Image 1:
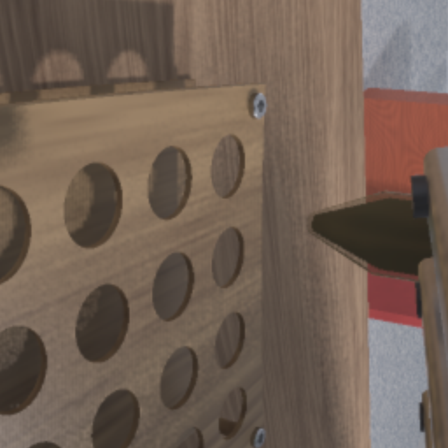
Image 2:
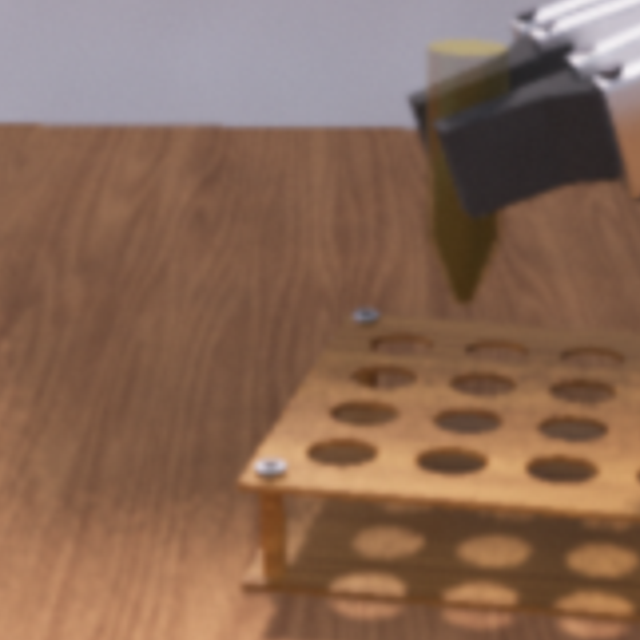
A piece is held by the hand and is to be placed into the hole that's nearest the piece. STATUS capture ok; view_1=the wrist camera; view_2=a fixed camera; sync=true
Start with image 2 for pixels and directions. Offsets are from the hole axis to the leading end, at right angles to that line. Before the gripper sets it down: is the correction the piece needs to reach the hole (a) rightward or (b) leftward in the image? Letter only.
b

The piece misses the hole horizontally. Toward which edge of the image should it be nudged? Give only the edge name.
left

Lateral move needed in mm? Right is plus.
-2 mm

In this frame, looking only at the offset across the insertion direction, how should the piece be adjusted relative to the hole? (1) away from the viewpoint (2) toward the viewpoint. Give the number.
2

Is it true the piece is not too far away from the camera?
No
